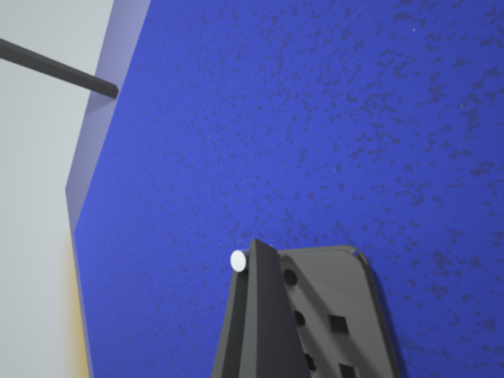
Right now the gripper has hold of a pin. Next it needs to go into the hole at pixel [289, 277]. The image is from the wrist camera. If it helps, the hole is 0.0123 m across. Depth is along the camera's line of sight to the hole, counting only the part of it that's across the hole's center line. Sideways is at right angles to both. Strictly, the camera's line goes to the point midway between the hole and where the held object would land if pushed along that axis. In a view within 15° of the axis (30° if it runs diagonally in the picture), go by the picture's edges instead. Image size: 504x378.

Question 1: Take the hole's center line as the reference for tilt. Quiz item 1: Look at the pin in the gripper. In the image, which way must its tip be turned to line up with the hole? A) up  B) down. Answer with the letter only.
A

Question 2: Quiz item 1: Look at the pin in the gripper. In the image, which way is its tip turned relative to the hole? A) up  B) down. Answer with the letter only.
B

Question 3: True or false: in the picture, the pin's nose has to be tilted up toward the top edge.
True

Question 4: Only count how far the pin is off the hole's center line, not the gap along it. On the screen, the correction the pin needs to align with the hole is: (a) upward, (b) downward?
(b) downward

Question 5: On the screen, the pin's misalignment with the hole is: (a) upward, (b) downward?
(a) upward

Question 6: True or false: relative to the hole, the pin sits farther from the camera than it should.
True
